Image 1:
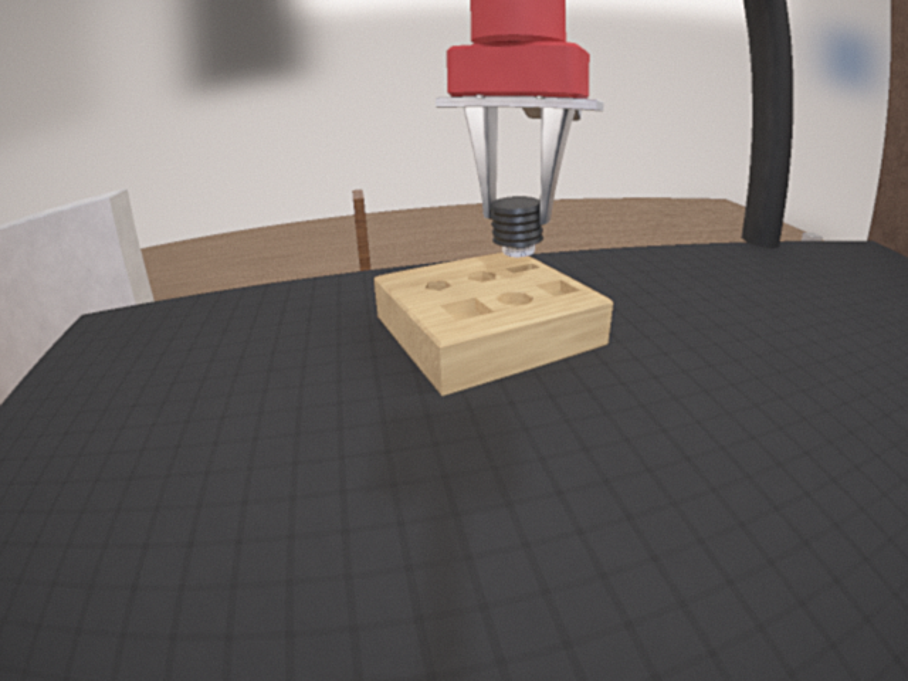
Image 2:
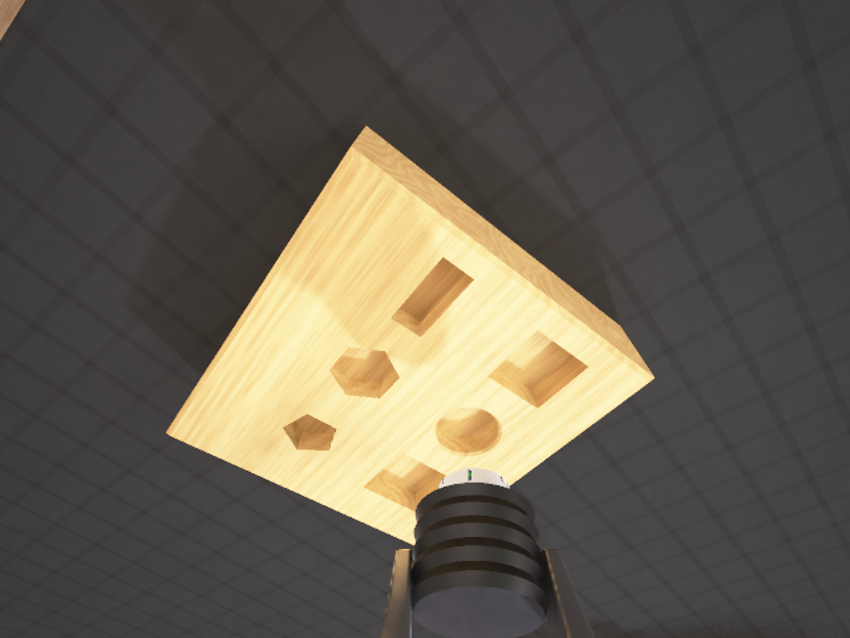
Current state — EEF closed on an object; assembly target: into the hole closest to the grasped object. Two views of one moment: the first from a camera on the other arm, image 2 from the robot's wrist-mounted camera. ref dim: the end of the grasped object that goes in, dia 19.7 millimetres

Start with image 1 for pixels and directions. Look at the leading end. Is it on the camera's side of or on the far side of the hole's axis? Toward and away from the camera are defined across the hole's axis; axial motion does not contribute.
far side

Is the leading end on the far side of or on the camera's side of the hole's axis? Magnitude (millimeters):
7 mm to the far side

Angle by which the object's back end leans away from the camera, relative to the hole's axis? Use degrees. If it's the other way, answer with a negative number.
-3

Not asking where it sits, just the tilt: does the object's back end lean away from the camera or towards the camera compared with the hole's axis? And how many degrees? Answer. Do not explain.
3° towards

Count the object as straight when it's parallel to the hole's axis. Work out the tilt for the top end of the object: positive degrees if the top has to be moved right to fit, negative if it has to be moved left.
+4°

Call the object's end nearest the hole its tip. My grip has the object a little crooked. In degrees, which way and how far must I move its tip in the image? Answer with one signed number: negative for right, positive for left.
4°

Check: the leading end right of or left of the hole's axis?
right
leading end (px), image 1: [518, 251]
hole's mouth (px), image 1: [514, 297]
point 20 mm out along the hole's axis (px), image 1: [515, 267]
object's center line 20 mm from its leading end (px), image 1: [516, 220]
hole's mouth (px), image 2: [467, 432]
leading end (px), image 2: [473, 488]
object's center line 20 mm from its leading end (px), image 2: [476, 563]
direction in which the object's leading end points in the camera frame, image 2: [0.05, -0.59, 0.80]
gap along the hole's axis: 28 mm
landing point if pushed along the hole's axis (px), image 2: [466, 417]
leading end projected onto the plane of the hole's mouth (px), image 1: [517, 293]
